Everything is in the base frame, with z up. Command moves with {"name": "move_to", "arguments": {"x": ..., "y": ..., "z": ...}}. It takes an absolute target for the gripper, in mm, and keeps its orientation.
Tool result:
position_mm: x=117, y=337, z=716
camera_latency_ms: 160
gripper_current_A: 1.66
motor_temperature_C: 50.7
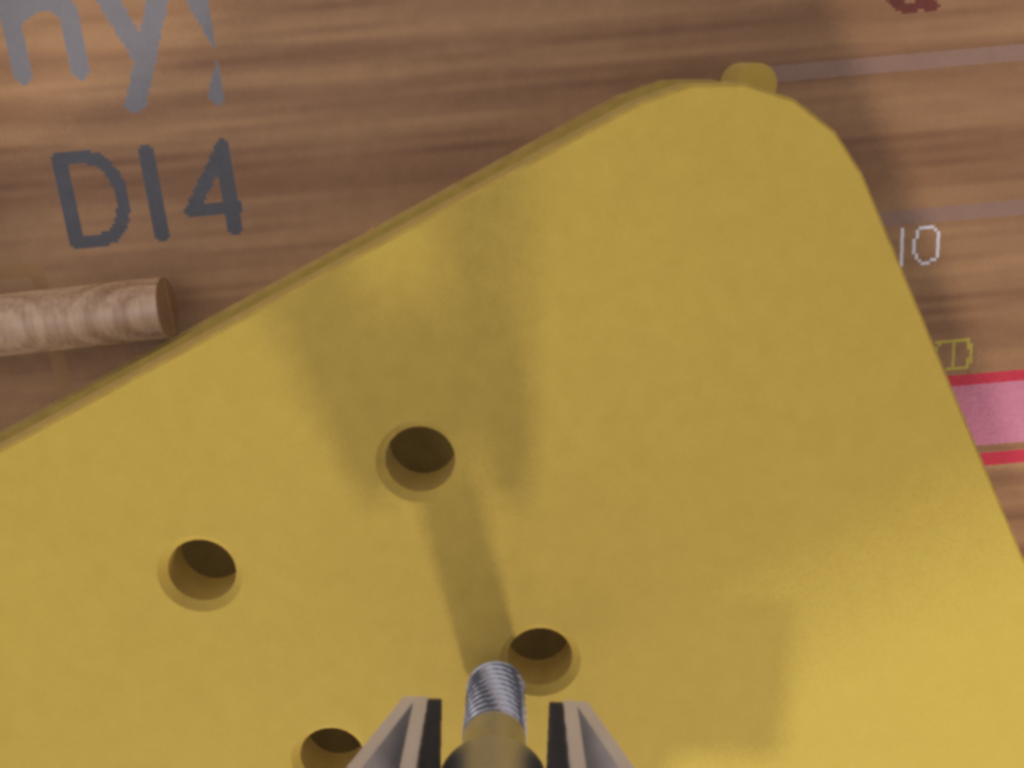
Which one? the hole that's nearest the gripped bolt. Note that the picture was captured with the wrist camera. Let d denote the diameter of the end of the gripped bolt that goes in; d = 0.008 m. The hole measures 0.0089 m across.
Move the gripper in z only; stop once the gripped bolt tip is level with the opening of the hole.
{"name": "move_to", "arguments": {"x": 117, "y": 337, "z": 714}}

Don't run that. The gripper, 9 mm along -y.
{"name": "move_to", "arguments": {"x": 117, "y": 328, "z": 716}}
